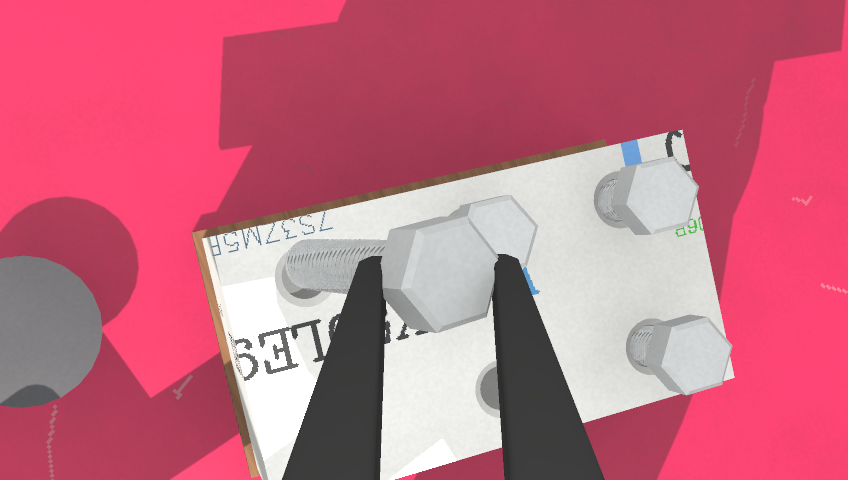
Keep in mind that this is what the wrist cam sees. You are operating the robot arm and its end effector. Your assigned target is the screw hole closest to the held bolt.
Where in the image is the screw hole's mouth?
[305, 276]
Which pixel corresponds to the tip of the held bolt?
[307, 264]
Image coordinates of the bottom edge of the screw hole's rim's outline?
[305, 299]
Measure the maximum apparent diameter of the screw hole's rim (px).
47
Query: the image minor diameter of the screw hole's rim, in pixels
46
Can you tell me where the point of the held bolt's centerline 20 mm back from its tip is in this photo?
[367, 268]
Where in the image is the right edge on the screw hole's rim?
[328, 275]
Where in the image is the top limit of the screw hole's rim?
[305, 252]
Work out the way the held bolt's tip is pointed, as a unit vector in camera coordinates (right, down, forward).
[-0.51, -0.02, 0.86]
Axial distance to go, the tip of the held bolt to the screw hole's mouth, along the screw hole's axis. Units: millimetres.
Can't tell exactly from nearly end-on: probably 10 to 29 mm. A look from the side would settle it.
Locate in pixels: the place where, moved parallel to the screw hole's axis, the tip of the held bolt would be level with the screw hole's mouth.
[289, 261]
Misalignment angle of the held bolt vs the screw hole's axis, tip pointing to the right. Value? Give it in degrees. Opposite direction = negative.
-16
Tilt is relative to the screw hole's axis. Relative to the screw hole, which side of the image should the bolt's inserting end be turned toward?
Right
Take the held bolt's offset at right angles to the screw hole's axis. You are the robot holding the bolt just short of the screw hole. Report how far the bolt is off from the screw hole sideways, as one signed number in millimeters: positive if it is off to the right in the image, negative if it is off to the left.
-2.9 mm
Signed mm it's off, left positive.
2.9 mm
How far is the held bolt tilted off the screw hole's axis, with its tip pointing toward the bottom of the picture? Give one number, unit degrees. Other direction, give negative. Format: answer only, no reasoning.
-1
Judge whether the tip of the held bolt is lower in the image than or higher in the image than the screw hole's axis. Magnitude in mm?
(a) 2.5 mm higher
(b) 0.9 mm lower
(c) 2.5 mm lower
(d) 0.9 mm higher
a
